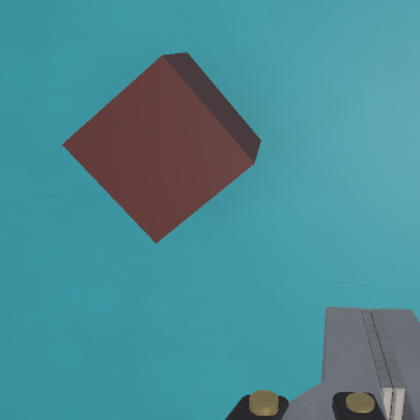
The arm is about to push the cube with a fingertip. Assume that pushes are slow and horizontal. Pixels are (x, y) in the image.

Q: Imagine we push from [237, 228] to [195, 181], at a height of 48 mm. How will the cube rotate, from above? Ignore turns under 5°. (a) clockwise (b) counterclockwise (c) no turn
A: c
